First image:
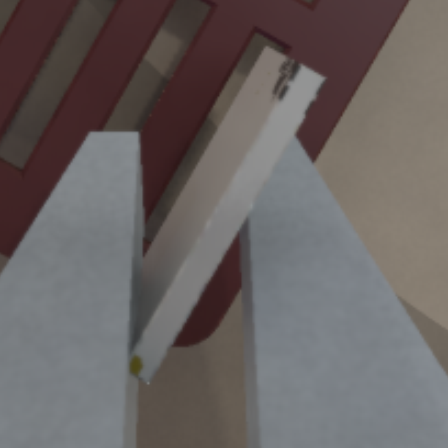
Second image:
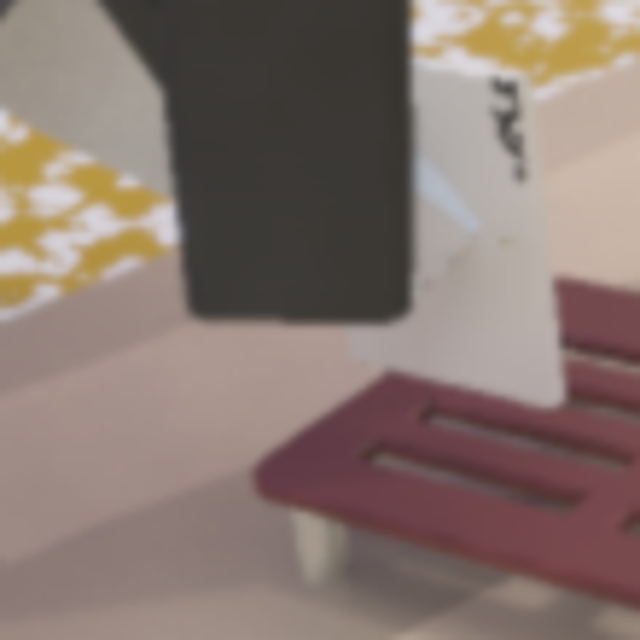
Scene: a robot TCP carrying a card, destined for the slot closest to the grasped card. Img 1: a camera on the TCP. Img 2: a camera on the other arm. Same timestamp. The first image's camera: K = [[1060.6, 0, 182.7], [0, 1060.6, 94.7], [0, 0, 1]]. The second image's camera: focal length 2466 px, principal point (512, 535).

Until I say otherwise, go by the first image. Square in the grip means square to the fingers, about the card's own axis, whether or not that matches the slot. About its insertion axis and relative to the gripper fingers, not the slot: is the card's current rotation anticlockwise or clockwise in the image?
clockwise

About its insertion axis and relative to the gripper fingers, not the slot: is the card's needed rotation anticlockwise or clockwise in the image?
anticlockwise
